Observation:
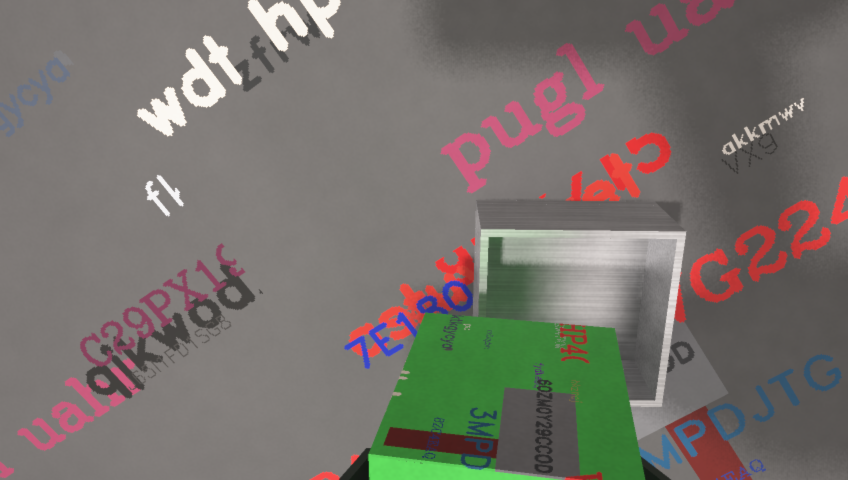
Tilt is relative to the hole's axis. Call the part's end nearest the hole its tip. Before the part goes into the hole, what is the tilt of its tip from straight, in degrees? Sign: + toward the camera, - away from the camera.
-3°
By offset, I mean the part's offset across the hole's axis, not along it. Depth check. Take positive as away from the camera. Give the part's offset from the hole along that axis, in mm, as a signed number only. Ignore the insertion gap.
+7.0
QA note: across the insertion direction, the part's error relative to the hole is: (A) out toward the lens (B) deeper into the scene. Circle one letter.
B
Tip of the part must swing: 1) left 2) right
1
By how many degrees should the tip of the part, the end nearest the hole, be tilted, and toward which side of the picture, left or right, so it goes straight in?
8° to the left
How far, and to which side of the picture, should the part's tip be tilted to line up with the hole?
8° to the left
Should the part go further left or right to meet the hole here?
right
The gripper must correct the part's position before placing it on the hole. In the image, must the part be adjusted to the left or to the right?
To the right
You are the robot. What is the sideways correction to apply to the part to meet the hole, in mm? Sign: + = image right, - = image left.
+17.3 mm
